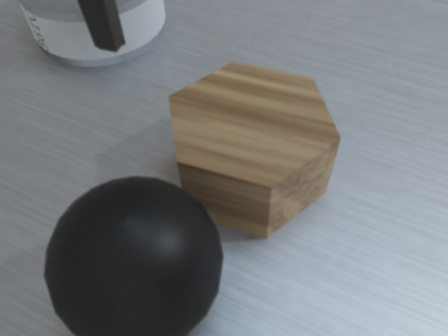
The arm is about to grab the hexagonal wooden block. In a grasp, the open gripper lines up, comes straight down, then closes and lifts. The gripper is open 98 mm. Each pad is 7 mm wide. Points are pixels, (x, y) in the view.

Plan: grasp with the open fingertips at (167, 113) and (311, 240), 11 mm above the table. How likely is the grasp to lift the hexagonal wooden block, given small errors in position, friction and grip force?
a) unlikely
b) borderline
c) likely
c
